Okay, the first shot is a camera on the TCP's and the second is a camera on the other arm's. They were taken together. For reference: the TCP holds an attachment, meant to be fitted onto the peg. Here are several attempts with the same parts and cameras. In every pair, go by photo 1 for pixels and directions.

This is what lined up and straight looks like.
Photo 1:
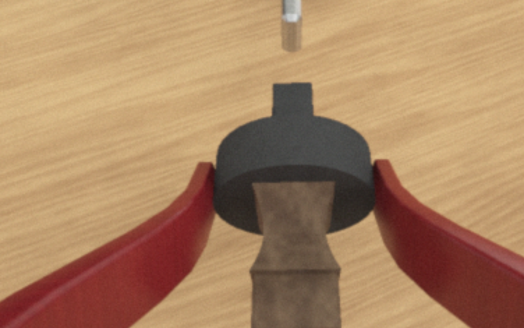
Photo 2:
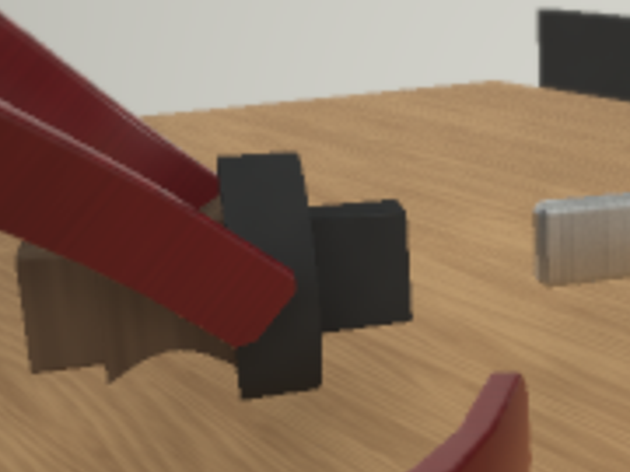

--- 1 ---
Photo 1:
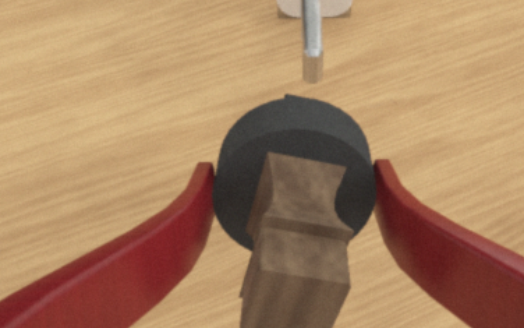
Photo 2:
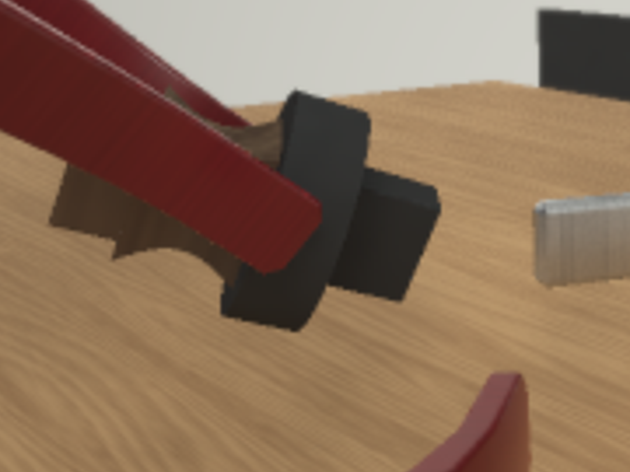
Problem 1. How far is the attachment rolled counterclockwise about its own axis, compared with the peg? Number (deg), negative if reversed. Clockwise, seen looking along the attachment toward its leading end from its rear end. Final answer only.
-14
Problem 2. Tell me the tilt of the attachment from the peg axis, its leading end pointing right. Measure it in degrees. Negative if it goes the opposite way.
0
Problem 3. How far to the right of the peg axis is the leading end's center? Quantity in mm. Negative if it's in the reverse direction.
-6.2
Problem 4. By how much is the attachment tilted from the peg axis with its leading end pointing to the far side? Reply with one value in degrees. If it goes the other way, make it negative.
22
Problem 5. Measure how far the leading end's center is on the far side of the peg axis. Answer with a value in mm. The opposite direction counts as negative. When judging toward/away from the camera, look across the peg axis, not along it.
-1.0
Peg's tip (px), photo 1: (313, 70)
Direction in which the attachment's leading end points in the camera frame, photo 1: [0.00, -0.52, 0.85]

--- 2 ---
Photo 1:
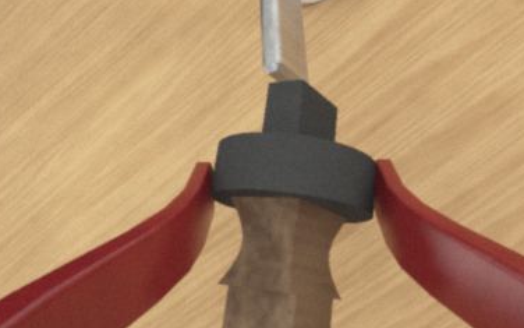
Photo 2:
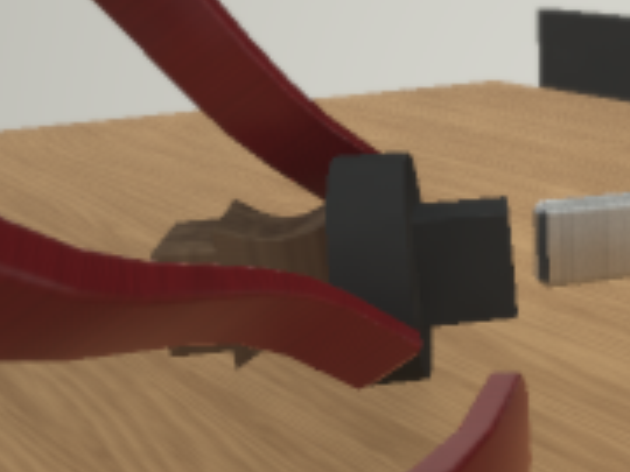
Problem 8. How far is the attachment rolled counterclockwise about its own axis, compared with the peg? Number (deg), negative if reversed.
-4
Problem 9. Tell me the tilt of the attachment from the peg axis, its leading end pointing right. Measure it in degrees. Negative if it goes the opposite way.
11
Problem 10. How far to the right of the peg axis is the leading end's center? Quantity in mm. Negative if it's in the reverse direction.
4.7
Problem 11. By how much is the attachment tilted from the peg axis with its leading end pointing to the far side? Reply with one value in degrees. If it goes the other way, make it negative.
-10
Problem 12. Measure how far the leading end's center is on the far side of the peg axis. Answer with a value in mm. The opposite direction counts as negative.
-2.4
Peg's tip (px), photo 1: (286, 82)
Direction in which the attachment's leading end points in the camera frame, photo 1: [0.11, -0.92, 0.38]

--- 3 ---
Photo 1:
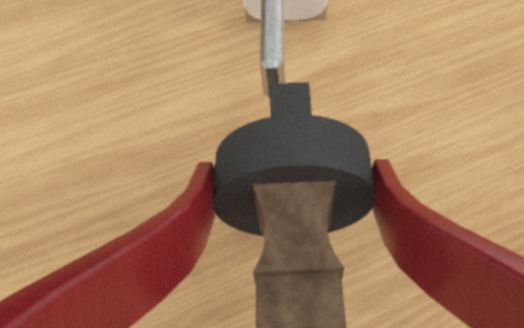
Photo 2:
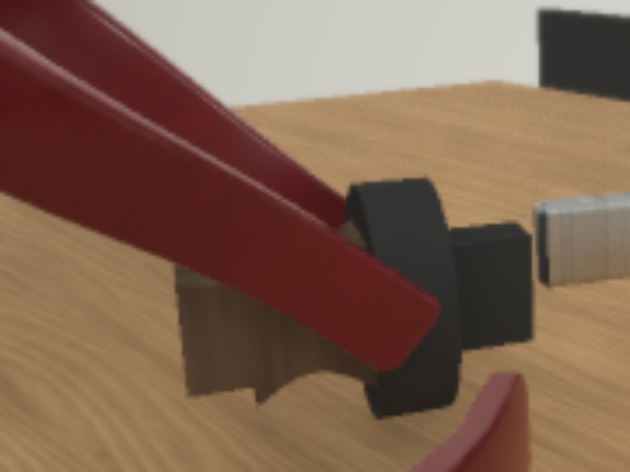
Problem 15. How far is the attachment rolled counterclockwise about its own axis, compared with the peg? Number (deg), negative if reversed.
-1
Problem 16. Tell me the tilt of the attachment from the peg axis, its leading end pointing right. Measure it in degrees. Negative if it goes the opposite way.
-1
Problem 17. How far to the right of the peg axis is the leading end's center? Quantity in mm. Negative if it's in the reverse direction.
4.6
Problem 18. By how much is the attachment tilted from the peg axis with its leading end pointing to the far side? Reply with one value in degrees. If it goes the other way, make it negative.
0
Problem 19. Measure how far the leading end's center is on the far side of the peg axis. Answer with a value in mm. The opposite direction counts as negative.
5.4
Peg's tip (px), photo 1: (273, 83)
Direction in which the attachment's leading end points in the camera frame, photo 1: [-0.05, -0.80, 0.60]
